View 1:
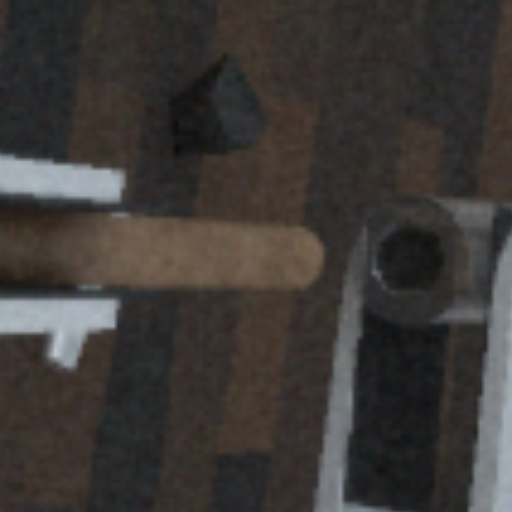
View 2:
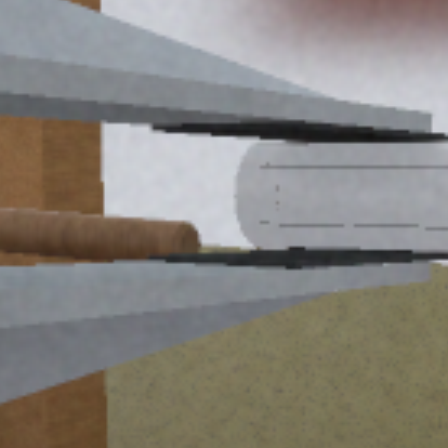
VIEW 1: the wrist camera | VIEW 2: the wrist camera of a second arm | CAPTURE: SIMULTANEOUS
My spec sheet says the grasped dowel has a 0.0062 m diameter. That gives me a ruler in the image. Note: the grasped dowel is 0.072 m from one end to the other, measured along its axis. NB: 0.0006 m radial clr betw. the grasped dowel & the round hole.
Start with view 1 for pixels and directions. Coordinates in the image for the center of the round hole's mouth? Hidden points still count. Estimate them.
x=407, y=259
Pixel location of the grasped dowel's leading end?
x=298, y=257
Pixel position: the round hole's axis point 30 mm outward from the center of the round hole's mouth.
x=257, y=255
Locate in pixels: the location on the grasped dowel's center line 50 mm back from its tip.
x=12, y=245
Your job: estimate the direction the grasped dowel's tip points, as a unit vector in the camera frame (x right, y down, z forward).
[0.58, 0.04, 0.81]
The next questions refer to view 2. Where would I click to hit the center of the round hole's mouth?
x=262, y=194
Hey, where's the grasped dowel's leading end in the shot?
x=190, y=245
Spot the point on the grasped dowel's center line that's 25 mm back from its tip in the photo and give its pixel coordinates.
x=38, y=232
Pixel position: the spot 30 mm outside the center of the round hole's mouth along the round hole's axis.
x=71, y=192
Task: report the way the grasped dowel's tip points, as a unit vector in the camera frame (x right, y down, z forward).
[0.90, 0.05, -0.44]
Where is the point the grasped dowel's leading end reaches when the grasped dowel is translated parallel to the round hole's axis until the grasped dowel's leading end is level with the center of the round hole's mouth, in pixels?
x=261, y=248
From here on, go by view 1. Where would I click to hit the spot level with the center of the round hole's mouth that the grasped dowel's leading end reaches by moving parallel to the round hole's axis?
x=349, y=259
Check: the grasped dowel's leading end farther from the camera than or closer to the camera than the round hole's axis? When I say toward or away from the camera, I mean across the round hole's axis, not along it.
Farther
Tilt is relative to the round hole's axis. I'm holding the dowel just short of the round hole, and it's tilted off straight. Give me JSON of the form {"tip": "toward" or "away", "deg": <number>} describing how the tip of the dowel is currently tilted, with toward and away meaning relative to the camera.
{"tip": "away", "deg": 3}
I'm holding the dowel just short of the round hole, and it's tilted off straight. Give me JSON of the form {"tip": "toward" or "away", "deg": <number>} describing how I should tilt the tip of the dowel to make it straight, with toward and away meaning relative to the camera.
{"tip": "toward", "deg": 3}
